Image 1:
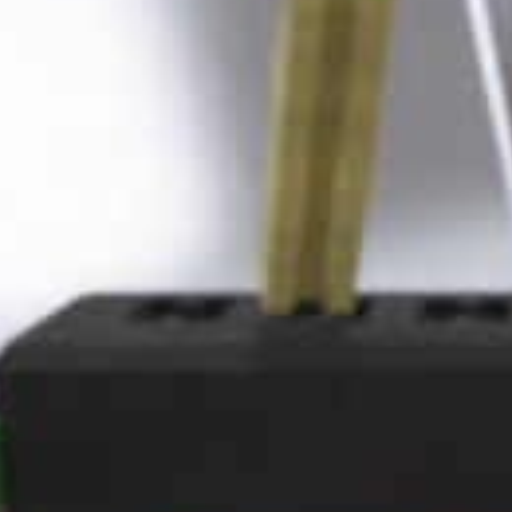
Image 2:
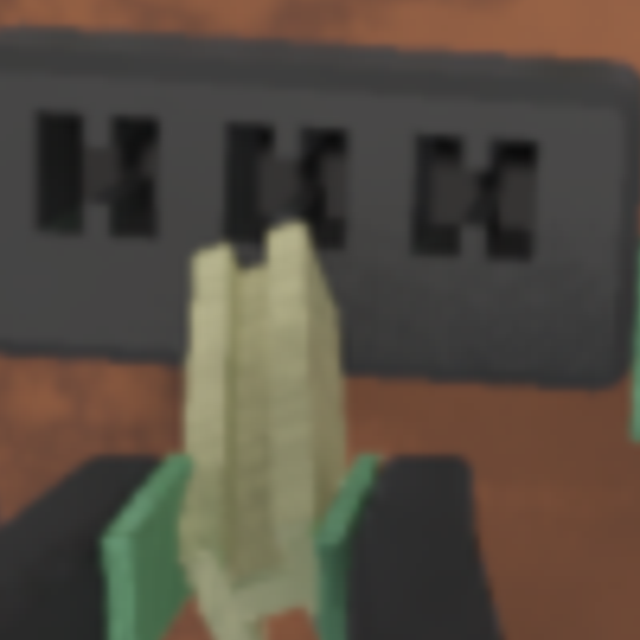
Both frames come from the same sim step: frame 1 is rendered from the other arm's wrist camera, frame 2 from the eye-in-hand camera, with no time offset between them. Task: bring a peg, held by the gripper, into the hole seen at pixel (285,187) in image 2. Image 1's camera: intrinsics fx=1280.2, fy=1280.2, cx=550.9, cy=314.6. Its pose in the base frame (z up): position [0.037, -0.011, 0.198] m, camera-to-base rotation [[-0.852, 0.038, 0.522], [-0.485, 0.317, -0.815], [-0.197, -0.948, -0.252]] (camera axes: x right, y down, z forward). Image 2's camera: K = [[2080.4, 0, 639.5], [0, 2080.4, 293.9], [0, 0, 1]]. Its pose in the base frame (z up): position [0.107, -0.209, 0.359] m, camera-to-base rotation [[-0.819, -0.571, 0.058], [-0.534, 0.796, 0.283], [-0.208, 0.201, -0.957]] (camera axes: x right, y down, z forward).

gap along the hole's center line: 4.2 mm

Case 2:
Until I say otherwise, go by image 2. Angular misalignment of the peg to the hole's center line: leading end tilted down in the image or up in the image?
up

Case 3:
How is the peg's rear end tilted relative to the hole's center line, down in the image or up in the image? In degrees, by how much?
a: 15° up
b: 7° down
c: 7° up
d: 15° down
d

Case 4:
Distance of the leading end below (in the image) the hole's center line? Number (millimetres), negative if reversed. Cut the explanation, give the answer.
+9.0

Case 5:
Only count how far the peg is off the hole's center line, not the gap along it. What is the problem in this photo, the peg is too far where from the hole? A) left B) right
A

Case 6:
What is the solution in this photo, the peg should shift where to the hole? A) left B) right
B

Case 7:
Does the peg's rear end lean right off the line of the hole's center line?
yes

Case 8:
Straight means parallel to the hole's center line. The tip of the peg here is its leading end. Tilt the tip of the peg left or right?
Right

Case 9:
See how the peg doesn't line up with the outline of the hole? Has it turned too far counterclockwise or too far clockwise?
counterclockwise
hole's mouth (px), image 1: x=323, y=309
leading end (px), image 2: x=267, y=282
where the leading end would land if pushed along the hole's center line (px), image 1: x=304, y=326
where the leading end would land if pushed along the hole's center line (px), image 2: x=274, y=273
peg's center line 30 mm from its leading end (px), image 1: x=326, y=74

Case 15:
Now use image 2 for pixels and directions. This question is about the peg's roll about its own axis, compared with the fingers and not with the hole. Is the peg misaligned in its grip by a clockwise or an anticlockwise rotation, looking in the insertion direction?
Anticlockwise

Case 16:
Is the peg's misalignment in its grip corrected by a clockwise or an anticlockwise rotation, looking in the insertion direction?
Clockwise
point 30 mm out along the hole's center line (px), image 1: x=313, y=86
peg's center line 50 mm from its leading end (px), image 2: x=269, y=563
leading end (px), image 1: x=302, y=295
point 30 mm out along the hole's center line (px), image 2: x=225, y=241
